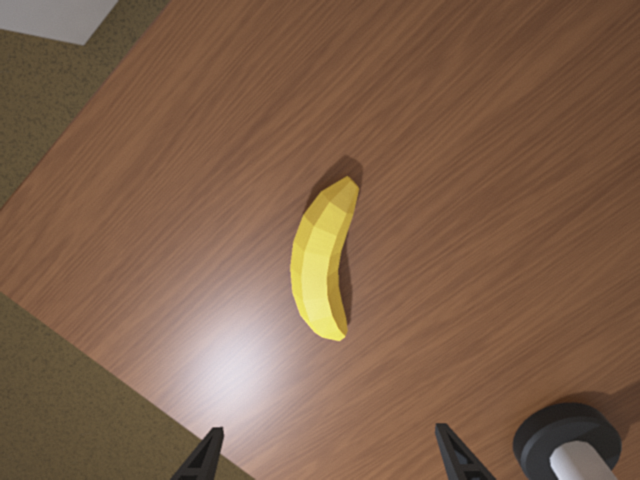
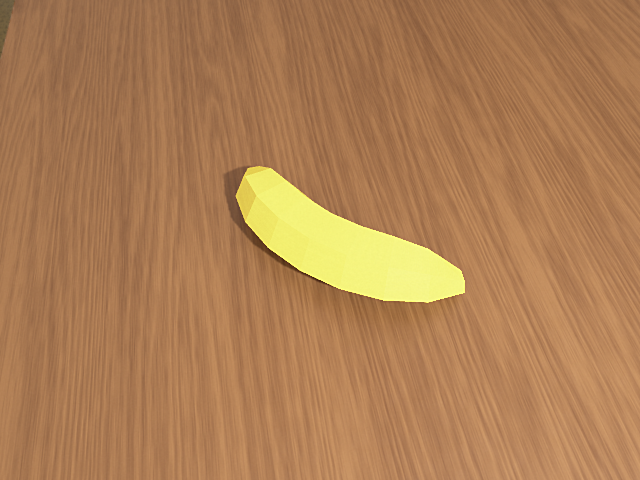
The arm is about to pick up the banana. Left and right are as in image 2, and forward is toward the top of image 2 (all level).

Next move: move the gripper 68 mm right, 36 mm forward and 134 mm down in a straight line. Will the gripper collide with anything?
No.
